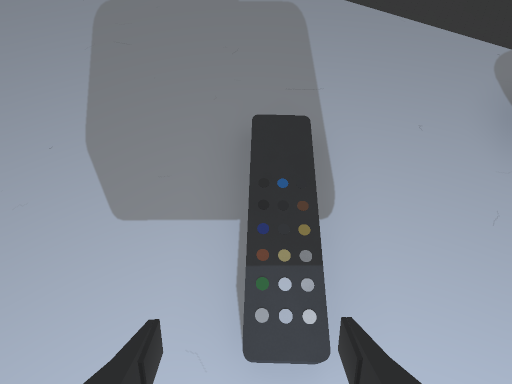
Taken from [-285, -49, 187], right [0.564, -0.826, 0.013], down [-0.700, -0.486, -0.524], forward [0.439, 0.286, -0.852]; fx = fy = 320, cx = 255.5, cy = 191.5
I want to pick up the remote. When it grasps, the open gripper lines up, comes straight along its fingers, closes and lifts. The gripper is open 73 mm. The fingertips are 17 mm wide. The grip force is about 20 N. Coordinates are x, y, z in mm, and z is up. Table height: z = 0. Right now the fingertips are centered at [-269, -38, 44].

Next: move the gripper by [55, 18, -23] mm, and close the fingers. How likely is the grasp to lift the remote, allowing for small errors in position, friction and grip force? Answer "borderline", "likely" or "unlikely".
borderline

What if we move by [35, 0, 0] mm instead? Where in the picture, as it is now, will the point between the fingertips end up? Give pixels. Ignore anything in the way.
[294, 266]

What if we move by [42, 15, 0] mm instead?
[276, 237]

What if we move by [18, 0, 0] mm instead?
[274, 297]

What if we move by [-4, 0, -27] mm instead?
[245, 350]

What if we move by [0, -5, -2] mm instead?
[260, 341]

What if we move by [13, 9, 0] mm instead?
[251, 295]
